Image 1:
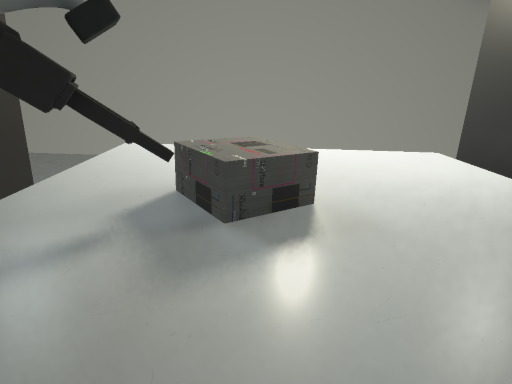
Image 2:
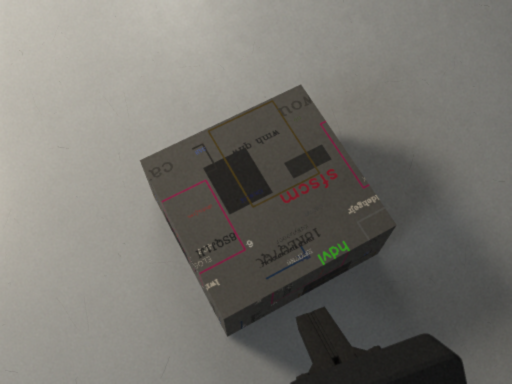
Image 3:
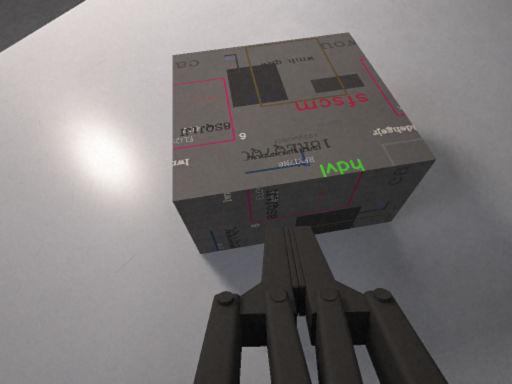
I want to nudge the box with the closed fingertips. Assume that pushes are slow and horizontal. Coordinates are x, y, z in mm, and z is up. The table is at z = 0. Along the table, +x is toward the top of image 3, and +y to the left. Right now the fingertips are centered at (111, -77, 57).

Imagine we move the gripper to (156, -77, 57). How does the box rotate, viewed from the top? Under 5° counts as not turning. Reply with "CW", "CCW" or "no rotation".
no rotation
